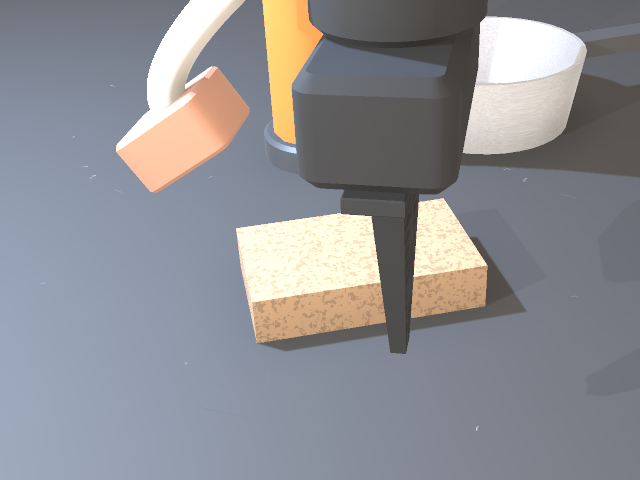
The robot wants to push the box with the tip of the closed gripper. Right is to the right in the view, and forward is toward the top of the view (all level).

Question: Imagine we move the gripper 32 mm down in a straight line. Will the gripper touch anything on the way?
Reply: No.
